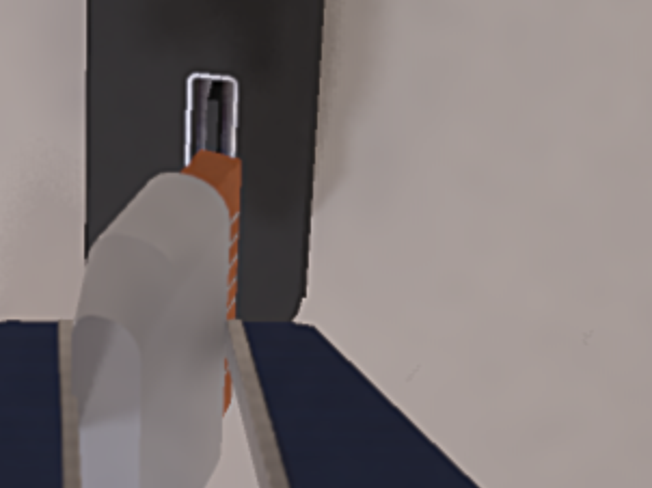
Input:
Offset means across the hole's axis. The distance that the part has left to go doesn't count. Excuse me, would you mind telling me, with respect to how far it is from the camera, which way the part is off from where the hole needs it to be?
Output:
Too near the camera
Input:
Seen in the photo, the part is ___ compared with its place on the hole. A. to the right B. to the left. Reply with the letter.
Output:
A
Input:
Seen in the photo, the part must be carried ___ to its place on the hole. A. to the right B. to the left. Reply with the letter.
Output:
B
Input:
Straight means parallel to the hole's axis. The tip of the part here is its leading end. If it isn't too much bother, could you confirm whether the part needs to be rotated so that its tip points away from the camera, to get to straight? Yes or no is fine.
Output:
Yes
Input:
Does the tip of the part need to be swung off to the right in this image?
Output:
No.
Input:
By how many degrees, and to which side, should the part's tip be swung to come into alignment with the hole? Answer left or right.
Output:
15 degrees, left
